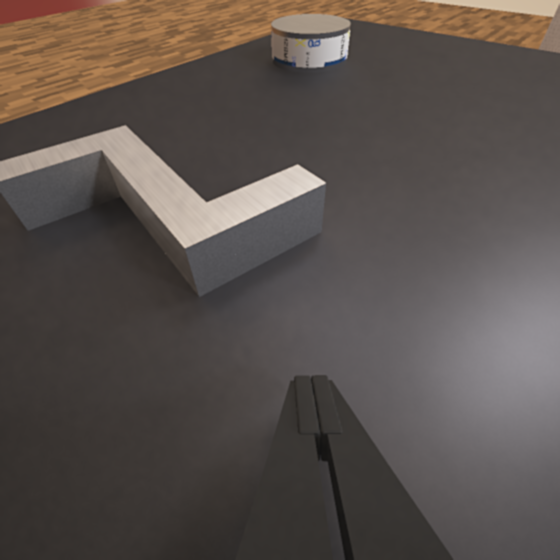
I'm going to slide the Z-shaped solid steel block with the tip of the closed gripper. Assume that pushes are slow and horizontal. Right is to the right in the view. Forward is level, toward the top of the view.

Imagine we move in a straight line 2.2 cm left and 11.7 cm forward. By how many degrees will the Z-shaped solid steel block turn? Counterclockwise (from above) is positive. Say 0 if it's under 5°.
19

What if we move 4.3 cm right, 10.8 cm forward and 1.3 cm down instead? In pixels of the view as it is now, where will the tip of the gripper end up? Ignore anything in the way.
(372, 220)

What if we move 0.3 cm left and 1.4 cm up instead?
(304, 366)
